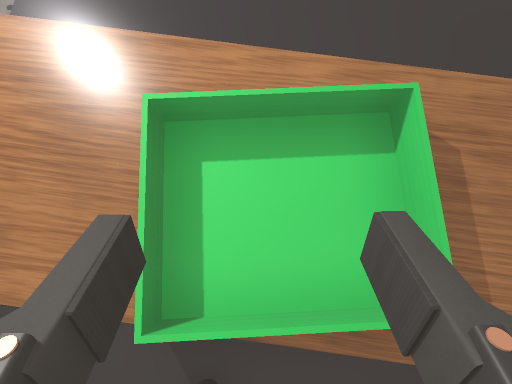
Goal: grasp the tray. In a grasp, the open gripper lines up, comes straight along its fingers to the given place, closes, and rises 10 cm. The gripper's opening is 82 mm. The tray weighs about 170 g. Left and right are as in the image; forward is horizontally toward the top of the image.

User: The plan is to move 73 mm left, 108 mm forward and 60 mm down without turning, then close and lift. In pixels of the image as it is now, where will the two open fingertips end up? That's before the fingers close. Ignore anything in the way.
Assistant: (79, 74) and (205, 73)

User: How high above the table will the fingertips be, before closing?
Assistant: 47 mm

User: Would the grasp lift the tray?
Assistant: No
